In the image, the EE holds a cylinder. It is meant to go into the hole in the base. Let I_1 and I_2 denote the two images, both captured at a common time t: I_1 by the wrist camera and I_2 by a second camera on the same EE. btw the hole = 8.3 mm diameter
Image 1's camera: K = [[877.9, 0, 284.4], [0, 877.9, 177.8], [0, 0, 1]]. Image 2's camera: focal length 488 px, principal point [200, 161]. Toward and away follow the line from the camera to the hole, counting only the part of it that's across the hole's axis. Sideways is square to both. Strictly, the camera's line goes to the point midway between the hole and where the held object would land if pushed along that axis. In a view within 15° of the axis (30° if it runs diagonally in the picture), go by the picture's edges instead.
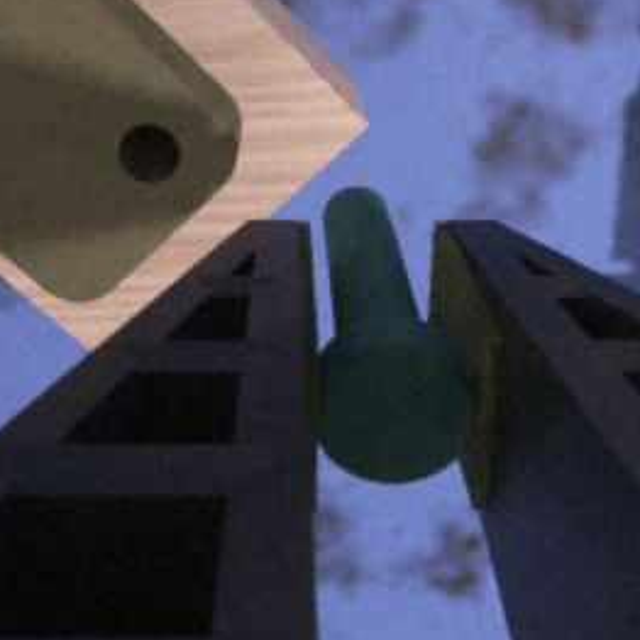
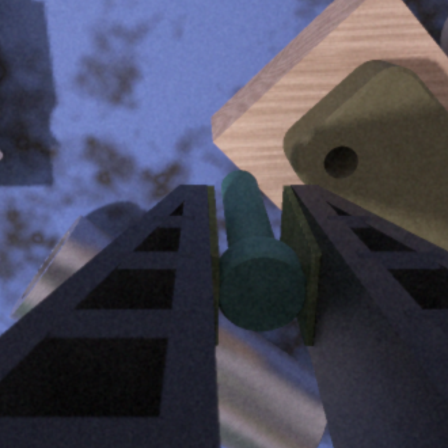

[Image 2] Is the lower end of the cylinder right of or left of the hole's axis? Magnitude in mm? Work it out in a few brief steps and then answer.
Leading end at [239, 187], hole at [341, 162]
Gap along the axis ≈ 19.4 mm
Pushed straight in, it lands at [233, 158]
Its miss has a component of 92.2 px left
Scale that way ≈ 4.2 px/mm
Offset = 92.2 / 4.2 = 22.0 mm
=> Left, 22.0 mm
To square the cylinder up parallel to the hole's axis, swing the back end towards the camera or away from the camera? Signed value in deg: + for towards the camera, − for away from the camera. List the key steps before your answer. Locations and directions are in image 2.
If it were straight, the cylinder would be seen about 22° from end-on
It's seen about 22° from end-on
Its back end leans 22 - 22 = 0°
=> 0
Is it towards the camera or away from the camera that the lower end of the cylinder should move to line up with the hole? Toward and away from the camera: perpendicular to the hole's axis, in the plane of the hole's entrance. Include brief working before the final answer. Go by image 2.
Image 2: leading end at [239, 187], hole at [341, 162]
Image 1: leading end at [355, 217], hole at [149, 153]
Let g be the gap along the axis, d the offset away from image 2's camera, and s the offset to the right in image 2
s ≈ -21.9 mm
In image 2 it looks -8.9 mm out along the axis: 0.41 g + 0.89 d + 0.2 s = -8.9
In image 1 it looks -3.0 mm out along the axis: 0.35 g - 0.52 d + 0.78 s = -3.0
Solving: g = 19.4 mm, d = -14.0 mm
=> Away
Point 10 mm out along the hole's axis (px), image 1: [137, 179]
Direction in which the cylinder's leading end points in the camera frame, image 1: [0.00, -0.34, 0.94]
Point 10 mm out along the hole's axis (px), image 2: [353, 176]
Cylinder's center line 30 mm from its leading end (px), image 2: [255, 262]
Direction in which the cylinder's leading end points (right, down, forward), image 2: [0.00, -0.31, 0.95]
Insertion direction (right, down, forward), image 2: [0.00, -0.31, 0.95]
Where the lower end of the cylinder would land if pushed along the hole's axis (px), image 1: [344, 161]
